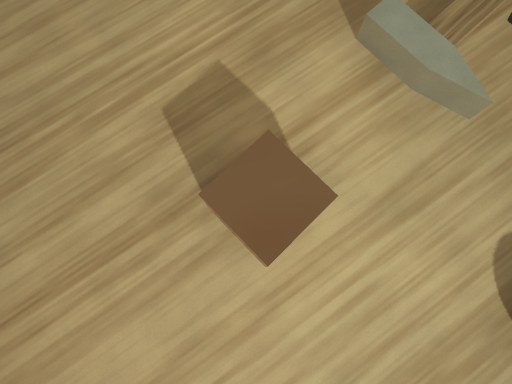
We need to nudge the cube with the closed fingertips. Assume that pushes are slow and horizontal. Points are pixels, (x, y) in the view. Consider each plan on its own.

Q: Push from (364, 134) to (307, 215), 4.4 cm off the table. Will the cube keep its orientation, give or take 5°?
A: No

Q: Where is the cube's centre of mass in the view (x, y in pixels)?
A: (266, 204)

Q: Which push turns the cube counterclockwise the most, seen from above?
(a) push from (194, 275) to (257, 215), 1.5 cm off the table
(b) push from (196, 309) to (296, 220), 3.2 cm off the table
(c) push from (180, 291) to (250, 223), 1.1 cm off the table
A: (b)

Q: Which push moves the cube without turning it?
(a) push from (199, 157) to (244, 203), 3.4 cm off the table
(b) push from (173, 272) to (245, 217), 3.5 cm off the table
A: (b)
